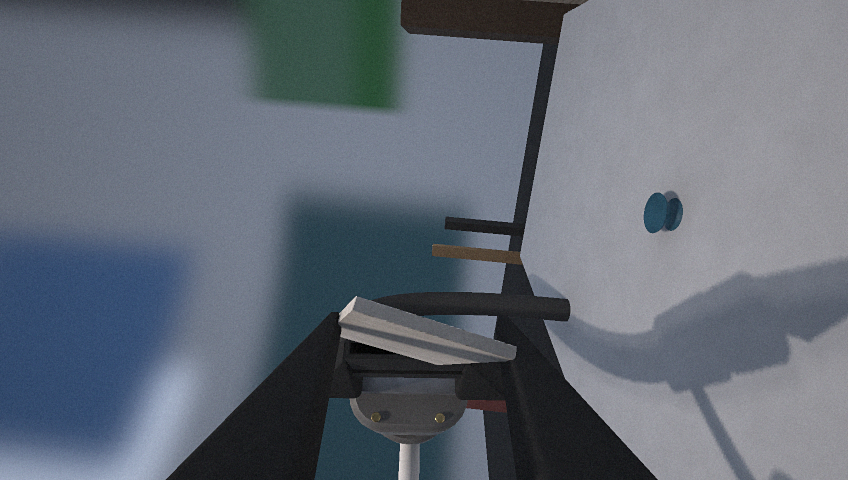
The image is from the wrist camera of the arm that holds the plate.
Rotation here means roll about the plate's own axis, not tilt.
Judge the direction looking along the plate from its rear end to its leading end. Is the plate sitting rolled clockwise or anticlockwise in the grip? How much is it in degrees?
clockwise, 13.2°
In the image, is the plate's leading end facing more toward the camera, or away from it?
away
